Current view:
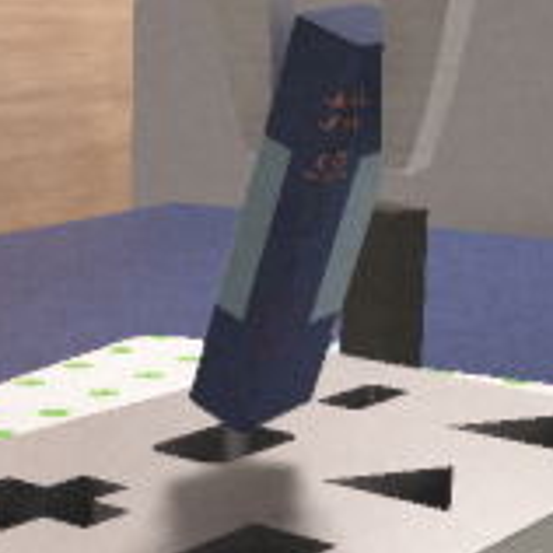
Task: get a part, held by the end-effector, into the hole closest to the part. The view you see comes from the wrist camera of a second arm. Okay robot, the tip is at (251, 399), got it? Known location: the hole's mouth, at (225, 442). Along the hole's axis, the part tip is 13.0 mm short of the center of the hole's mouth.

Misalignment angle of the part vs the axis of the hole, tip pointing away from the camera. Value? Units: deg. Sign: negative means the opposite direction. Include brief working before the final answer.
If it were straight, the part would be seen about 76° from end-on
It's seen about 59° from end-on
Its tail end leans 76 - 59 = 17° toward the camera, so its tip points away from the camera
Final answer: 17
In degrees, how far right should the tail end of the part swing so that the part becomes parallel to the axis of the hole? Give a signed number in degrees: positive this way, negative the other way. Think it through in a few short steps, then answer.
Tip at (251, 399)
50 mm back along its center line: (316, 183)
If it were straight, that would be at (257, 156)
The difference has a component of 57.4 px right
At about 5.11 px/mm, that's 57.4 / 5.11 = 11.2 mm
Its tail end leans asin(11.2 / 50) = 13° that way, so its tip points left
Final answer: -13
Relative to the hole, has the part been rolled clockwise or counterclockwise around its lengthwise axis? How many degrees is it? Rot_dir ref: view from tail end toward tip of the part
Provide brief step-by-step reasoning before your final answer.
Across its tip, its midline runs from (224, 381) to (278, 417)
Matched to the hole, that would run from (225, 381) to (277, 417)
So it's rolled about 2° counterclockwise
Final answer: Counterclockwise, 2 deg
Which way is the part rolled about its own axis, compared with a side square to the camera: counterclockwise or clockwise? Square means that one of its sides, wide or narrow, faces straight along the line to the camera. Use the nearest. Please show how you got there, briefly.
Across its tip, its midline runs from (224, 381) to (278, 417)
Square to the camera, that would run from (216, 389) to (285, 409)
So it's rolled about 30° clockwise
Final answer: Clockwise
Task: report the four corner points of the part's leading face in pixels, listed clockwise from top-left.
(186, 398), (260, 365), (313, 399), (241, 435)
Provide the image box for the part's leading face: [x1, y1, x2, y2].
[186, 365, 313, 435]
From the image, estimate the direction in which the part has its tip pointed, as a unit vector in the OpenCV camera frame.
[-0.29, 0.87, 0.39]
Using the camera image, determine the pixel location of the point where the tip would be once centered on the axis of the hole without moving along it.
(226, 382)
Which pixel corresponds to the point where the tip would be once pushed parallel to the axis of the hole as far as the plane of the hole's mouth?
(249, 460)
